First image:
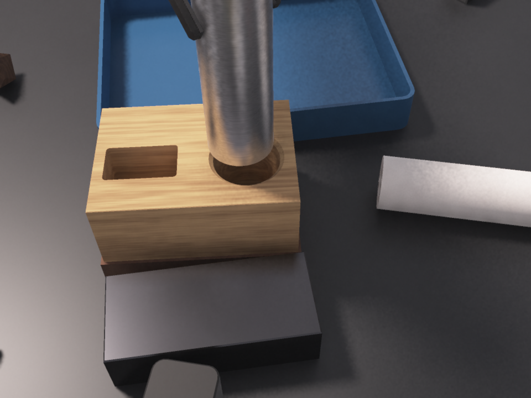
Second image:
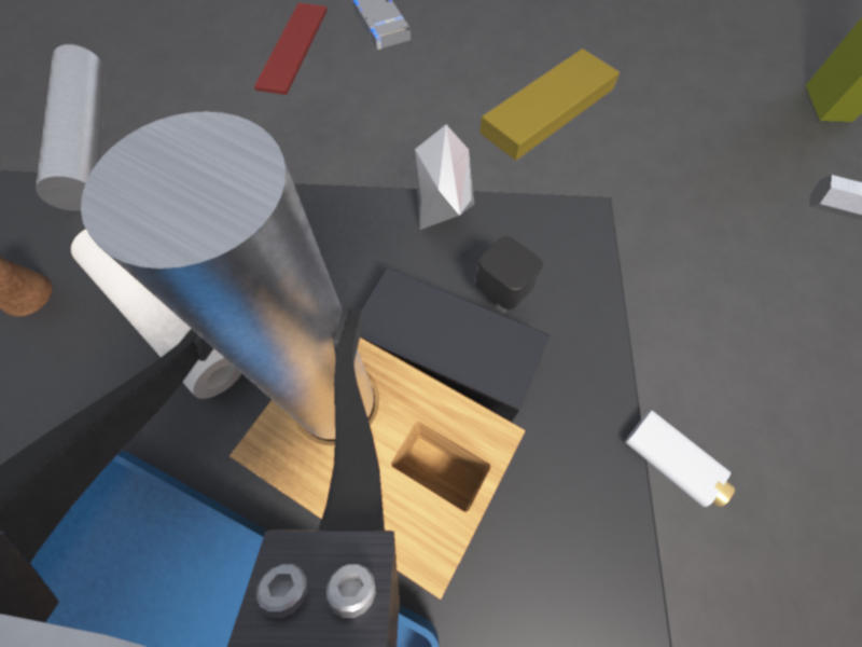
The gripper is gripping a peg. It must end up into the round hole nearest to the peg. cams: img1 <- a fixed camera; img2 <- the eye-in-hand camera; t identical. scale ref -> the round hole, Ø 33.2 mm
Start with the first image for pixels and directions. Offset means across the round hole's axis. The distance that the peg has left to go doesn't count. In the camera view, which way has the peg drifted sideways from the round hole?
To the left
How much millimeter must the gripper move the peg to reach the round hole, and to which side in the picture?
2.3 mm to the right
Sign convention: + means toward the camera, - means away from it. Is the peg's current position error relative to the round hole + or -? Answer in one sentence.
The error is -.
